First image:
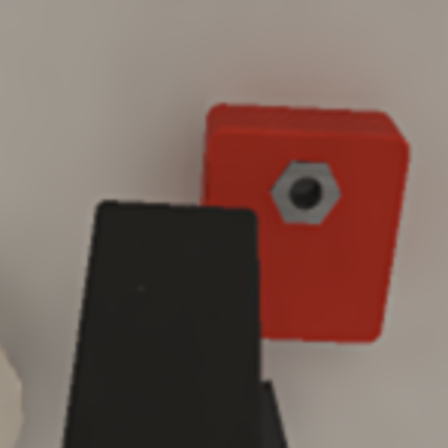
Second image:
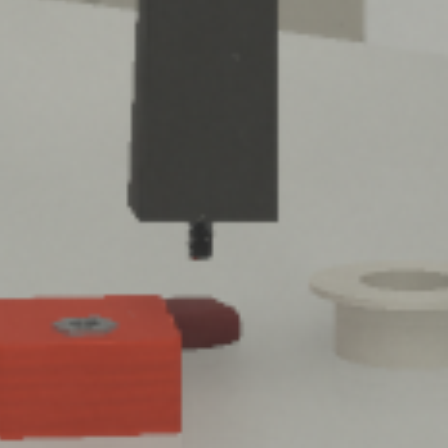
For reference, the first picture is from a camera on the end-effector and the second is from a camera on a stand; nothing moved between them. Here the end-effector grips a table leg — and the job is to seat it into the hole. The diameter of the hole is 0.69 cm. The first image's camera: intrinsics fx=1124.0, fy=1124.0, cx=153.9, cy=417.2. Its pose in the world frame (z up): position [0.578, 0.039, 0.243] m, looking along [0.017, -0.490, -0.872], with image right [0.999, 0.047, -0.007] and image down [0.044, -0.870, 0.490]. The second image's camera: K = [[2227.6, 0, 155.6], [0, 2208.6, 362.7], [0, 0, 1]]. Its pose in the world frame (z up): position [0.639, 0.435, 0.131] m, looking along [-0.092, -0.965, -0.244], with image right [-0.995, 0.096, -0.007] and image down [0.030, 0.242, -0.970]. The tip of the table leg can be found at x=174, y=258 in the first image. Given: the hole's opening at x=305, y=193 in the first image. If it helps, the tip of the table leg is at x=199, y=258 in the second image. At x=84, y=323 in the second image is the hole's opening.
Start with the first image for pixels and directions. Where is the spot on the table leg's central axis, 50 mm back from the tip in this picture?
x=166, y=383
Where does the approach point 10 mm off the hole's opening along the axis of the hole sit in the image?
x=311, y=209
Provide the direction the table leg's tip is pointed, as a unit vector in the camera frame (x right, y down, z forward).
[0.04, -0.52, 0.85]
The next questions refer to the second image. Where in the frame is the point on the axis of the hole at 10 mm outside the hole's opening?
x=83, y=278
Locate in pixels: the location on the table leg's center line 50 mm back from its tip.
x=205, y=30
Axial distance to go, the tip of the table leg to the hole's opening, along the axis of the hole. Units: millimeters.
11.6 mm
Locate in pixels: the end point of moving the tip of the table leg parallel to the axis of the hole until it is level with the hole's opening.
x=200, y=309
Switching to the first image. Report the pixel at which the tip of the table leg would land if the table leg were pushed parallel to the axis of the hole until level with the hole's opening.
x=173, y=237
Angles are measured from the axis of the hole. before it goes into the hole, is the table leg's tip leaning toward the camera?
yes
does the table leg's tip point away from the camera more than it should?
no
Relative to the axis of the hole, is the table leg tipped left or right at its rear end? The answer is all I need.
left
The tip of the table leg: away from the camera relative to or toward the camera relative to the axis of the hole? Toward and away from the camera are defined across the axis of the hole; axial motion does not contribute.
away
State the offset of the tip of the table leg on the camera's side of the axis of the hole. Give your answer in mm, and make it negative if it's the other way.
-3.9
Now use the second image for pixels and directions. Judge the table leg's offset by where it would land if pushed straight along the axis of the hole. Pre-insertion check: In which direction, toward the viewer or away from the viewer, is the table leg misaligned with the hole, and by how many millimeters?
Away from the viewer, 12.9 mm
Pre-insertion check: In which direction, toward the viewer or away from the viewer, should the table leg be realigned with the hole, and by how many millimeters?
Toward the viewer, 12.9 mm
